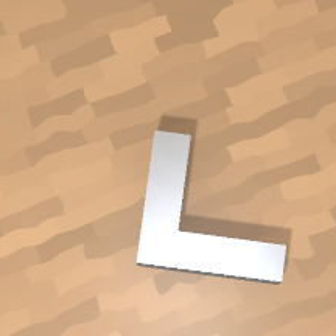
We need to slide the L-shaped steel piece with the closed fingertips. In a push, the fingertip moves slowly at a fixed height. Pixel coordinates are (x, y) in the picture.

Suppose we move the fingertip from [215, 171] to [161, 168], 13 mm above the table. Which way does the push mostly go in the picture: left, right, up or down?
left

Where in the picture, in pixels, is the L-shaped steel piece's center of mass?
[192, 226]

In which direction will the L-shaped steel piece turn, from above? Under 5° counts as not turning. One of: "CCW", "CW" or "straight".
CCW
